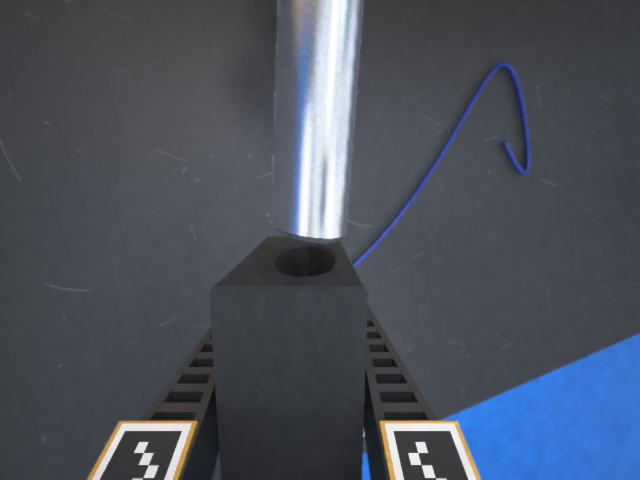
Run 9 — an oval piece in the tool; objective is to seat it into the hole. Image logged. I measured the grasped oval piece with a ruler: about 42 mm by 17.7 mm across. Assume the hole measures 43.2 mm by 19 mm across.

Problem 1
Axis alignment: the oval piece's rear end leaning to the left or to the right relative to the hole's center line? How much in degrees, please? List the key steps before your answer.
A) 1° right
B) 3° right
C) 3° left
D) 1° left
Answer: Tip at (304, 229)
50 mm back along its center line: (315, 19)
If it were straight, that would be at (303, 19)
The difference has a component of 11.8 px to the right
At about 4.24 px/mm, that's 11.8 / 4.24 = 2.8 mm
Its rear end leans asin(2.8 / 50) = 3° that way, so its tip points to the left
Answer: B
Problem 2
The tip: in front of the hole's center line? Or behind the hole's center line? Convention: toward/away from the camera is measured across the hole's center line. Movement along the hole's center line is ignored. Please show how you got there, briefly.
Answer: Tip at (304, 229), hole at (305, 256)
Gap along the axis ≈ 10.8 mm
Pushed straight in, it lands at (305, 269)
Its miss has a component of 12.7 px toward the viewer
Scale that way ≈ 0.82 px/mm
Offset = 12.7 / 0.82 = 15.5 mm
Answer: in front
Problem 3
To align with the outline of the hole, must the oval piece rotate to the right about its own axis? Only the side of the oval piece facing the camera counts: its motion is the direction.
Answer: no
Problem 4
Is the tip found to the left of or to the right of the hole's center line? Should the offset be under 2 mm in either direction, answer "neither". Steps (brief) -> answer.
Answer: Tip at (304, 229), hole at (305, 256)
Gap along the axis ≈ 10.8 mm
Pushed straight in, it lands at (305, 269)
Its miss has a component of 0.6 px to the left
Scale that way ≈ 3.36 px/mm
Offset = 0.6 / 3.36 = 0.2 mm
Answer: neither
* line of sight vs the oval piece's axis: 83°
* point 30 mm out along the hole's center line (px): (305, 161)
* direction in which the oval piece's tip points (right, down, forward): [-0.06, 0.99, 0.16]
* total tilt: 3°
